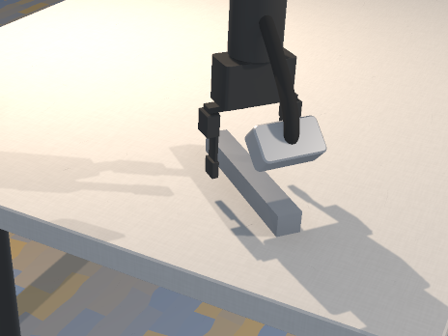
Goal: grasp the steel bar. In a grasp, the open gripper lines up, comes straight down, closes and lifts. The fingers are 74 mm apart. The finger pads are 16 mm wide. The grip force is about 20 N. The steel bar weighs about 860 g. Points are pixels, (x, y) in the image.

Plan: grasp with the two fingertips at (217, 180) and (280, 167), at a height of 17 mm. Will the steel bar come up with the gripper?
Yes.
